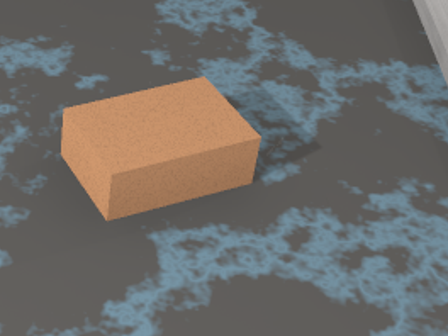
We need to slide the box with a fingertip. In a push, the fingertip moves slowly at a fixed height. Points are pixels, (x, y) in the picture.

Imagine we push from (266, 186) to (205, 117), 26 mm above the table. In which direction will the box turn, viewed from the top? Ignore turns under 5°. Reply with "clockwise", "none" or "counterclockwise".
counterclockwise
